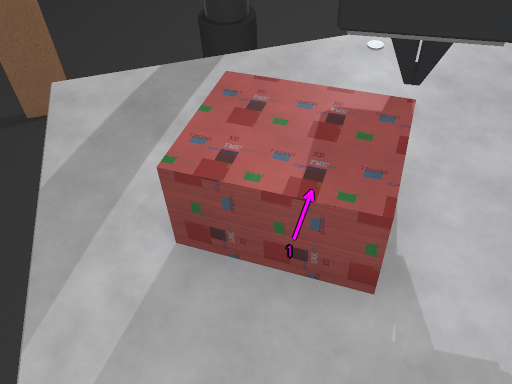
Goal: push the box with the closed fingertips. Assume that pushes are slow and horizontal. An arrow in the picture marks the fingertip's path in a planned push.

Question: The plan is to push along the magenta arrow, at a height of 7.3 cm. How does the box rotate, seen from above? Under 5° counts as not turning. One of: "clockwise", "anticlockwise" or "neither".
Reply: anticlockwise
